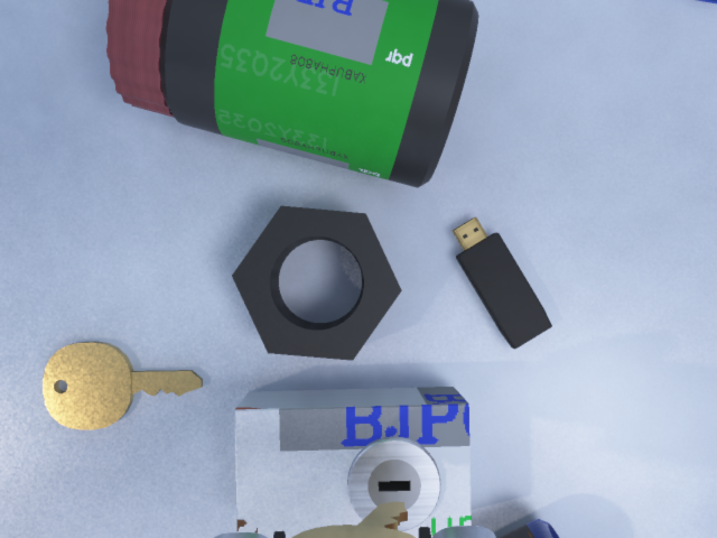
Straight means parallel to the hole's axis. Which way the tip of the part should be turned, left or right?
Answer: It should be turned to the left.
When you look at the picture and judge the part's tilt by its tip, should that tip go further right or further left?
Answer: The tip should go further left.
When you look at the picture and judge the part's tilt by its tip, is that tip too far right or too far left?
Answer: The tip is too far right.
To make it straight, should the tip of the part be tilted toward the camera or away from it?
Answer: The tip should be tilted 10° toward the camera.
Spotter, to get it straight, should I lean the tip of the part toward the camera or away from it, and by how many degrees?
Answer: Toward the camera, 10°
